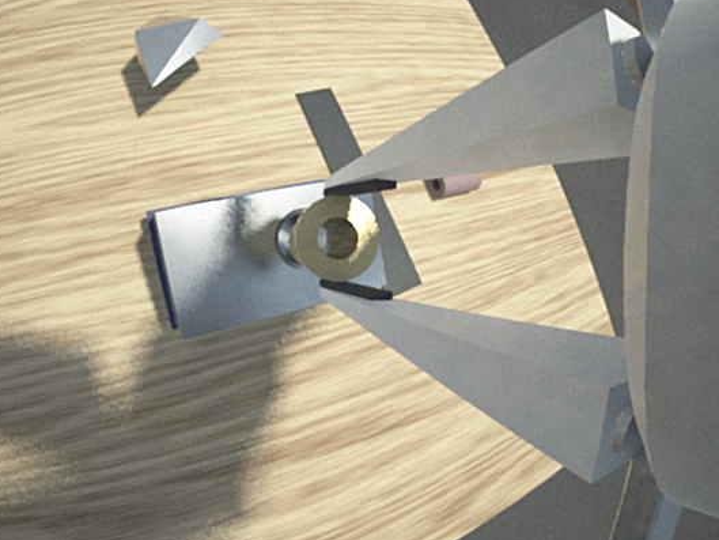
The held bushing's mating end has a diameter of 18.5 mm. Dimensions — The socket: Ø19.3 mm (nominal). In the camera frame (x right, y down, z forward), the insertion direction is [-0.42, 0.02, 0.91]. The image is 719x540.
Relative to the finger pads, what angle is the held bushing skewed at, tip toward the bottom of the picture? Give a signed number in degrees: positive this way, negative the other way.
+2.7
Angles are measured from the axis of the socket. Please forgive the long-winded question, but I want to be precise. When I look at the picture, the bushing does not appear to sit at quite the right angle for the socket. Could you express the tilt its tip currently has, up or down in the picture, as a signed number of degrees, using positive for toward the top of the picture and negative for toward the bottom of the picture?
-2.5°
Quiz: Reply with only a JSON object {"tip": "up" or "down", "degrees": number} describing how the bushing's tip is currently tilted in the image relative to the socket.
{"tip": "down", "degrees": 2.5}
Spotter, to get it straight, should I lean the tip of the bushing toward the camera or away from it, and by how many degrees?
Toward the camera, 9.8°
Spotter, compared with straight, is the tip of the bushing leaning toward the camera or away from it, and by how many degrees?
Away from the camera, 9.8°
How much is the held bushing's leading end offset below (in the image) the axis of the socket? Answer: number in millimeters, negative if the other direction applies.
+0.7
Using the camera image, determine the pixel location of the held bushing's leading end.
x=313, y=241
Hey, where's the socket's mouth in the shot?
x=304, y=239
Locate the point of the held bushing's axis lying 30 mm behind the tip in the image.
x=335, y=238
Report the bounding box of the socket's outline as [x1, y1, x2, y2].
[280, 213, 328, 264]
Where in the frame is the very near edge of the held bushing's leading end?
x=288, y=240
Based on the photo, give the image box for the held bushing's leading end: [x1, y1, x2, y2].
[288, 215, 338, 267]
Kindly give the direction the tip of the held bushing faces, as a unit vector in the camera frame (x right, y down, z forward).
[-0.26, 0.07, 0.96]
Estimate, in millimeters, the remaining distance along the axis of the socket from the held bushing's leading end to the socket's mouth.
7.7 mm
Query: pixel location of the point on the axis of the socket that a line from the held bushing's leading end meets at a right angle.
x=312, y=239
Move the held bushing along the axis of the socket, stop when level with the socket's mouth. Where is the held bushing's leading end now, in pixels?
x=306, y=241
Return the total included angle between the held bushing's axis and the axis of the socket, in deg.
10.1°
